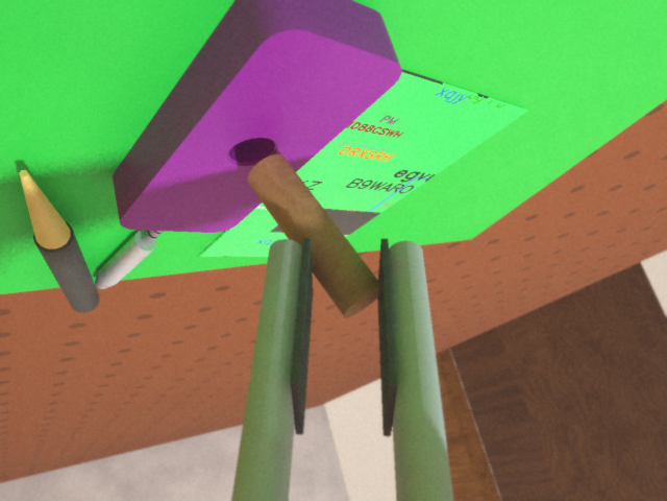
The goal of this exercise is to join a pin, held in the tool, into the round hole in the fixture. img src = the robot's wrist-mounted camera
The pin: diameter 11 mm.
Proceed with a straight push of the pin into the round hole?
Not yet. Tilt the pin's tail end 19° left and 3° farther from the camera, pivoting on its tip. Move the pin 2 mm left and 3 mm closer to the camera. Then push it straight in.
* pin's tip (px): (266, 170)
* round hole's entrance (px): (252, 152)
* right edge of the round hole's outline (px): (275, 146)
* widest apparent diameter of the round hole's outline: 47 px
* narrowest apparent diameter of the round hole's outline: 23 px
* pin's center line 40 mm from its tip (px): (360, 297)
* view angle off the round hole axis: 60°
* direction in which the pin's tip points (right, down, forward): [-0.57, -0.76, 0.32]
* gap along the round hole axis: 4 mm
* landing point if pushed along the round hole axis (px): (262, 155)
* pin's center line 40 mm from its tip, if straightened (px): (307, 325)
